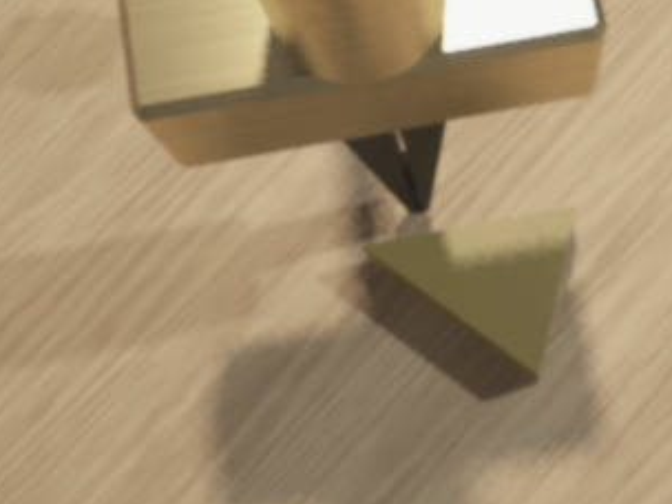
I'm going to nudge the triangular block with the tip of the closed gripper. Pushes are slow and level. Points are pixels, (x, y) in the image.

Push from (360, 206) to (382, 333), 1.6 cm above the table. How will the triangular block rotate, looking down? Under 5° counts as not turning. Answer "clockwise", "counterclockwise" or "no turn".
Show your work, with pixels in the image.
In the image, it goes mostly down.
The center of mass is at (492, 281).
The push's line passes left of the center of mass.
Pushing down, left of the center of mass, turns it counterclockwise.
Answer: counterclockwise
